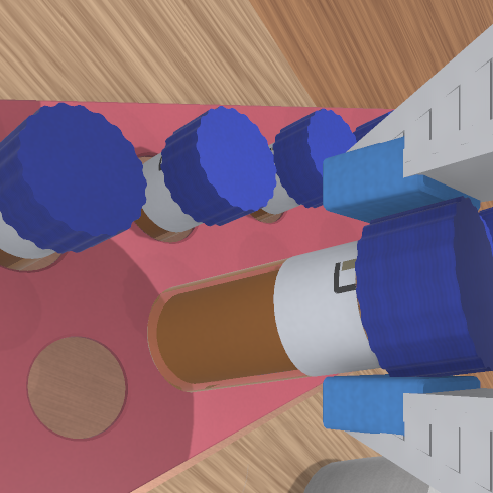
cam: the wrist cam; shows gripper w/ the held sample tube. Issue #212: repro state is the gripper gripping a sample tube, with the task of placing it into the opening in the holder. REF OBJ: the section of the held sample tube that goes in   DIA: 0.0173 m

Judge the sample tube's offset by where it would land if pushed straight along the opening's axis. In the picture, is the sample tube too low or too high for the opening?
It's too high in the picture.
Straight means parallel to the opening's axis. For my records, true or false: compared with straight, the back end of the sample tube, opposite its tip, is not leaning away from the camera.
False
